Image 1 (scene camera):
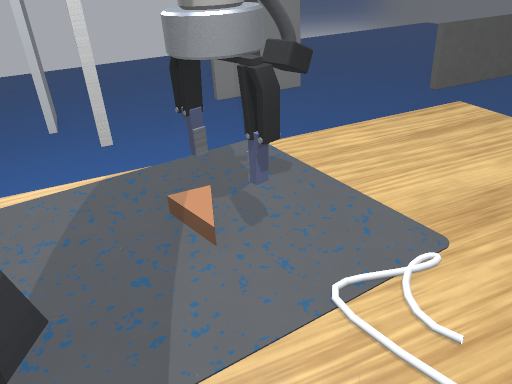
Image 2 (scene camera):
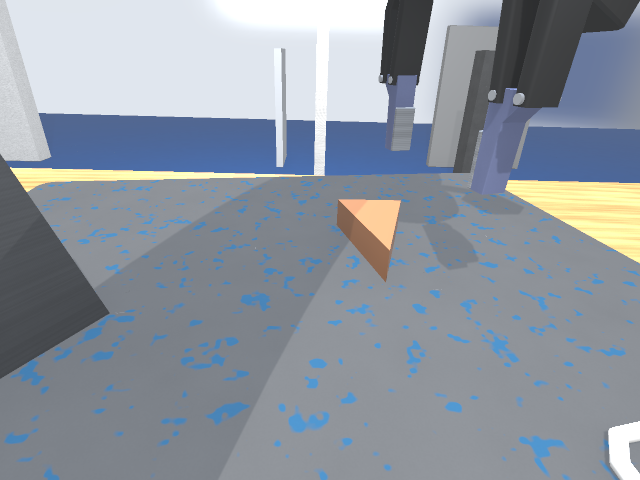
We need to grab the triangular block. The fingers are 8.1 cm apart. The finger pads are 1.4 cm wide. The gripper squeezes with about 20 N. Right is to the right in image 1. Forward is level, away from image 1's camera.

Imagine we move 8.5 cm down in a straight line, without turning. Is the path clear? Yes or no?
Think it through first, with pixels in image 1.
Path of the gripper's tip: (226, 165) to (233, 239)
Height above the table: 6.1 cm to -2.5 cm
After 4.0 cm, a finger hits the triangular block at (200, 190).
Answer: No
